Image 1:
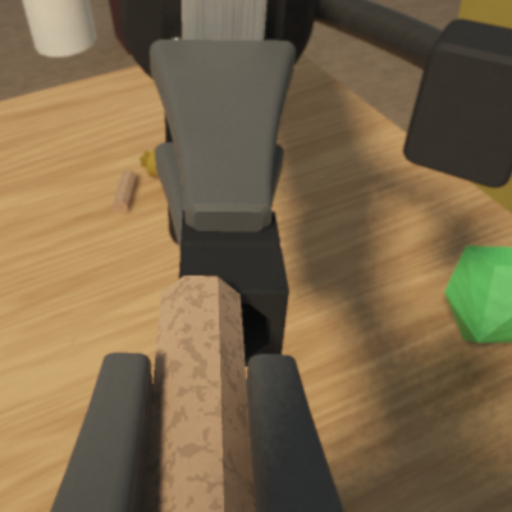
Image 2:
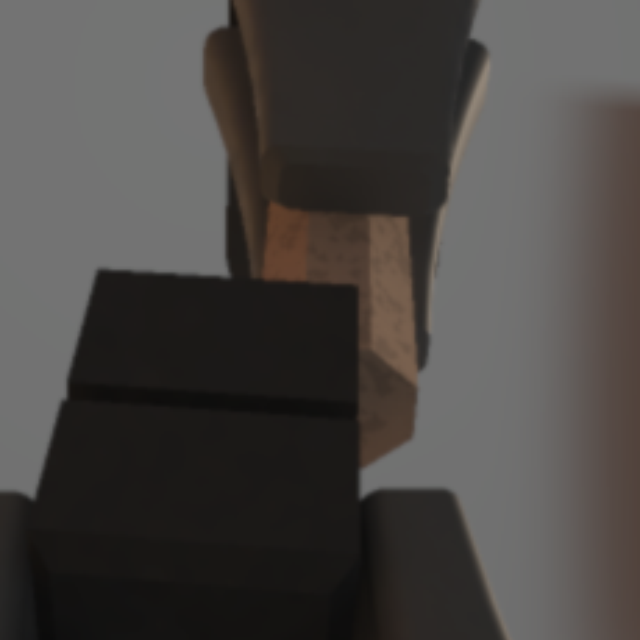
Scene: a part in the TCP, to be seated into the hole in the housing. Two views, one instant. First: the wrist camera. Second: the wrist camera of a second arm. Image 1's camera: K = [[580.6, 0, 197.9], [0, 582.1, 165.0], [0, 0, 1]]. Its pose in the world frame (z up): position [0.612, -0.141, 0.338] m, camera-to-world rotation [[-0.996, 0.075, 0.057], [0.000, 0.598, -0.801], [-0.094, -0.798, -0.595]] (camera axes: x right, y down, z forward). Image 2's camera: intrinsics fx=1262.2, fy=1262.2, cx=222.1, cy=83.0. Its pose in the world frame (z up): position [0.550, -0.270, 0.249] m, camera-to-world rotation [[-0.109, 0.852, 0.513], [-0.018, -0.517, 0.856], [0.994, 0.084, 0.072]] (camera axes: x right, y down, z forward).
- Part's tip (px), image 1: (200, 305)
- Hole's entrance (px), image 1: (231, 331)
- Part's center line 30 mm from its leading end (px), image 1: (198, 496)
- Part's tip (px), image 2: (333, 409)
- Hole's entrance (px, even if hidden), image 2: (225, 370)
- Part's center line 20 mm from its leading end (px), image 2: (336, 245)
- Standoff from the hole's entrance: 2.3 mm
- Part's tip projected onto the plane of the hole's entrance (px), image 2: (333, 431)
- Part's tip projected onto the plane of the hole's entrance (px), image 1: (200, 295)

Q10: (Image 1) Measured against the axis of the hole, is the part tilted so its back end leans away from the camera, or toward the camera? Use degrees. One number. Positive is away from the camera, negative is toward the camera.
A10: 0

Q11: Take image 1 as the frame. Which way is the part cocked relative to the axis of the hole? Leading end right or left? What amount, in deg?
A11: 0°

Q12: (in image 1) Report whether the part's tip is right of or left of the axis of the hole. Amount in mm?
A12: Left, 5.0 mm

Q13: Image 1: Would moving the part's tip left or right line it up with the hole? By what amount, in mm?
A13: Right, 5.0 mm

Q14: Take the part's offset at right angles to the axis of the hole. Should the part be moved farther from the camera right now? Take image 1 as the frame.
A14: Yes

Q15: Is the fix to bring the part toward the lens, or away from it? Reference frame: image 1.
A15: Away from the lens, 8.2 mm.
